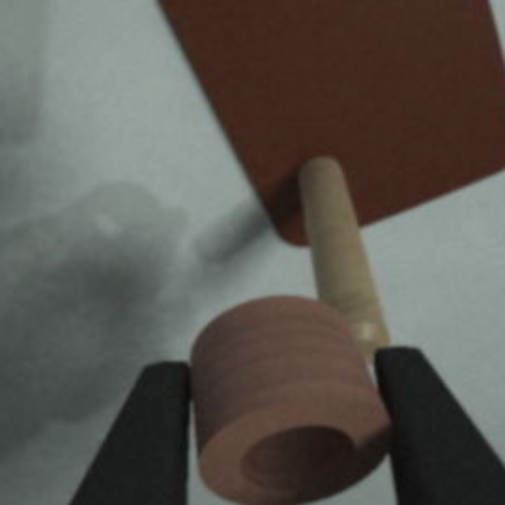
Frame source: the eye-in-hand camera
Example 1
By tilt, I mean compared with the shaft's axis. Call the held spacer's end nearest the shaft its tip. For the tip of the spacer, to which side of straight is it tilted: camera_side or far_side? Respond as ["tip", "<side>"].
["tip", "far_side"]
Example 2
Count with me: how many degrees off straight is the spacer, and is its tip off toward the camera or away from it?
3 degrees, away from the camera.
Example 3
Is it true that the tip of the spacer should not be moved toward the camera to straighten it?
No
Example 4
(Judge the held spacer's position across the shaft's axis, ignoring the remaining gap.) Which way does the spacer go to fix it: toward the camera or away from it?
Away from the camera, 16 mm.
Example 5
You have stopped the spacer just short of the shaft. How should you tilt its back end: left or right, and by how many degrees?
Left, 8°
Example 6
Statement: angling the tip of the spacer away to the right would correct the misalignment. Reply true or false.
true
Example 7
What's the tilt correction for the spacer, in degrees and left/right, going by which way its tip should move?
8° right
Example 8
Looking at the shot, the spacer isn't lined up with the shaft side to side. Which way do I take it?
Right
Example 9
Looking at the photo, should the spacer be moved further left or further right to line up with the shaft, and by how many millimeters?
Further right, 12 mm
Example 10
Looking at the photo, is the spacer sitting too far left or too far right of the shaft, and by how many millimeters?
Too far left, 12 mm
